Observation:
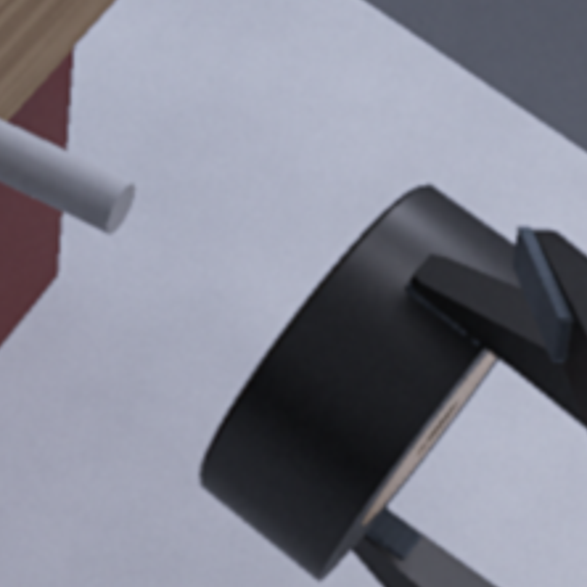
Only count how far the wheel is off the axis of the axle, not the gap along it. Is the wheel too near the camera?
No
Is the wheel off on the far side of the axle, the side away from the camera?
Yes
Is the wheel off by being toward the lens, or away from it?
Away from the lens, 8 mm.
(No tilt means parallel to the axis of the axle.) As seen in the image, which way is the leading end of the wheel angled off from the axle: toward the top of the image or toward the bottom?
top
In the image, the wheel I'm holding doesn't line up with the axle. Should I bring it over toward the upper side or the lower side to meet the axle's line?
upper
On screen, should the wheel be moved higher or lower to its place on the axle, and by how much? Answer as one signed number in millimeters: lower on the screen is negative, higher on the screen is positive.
+3 mm
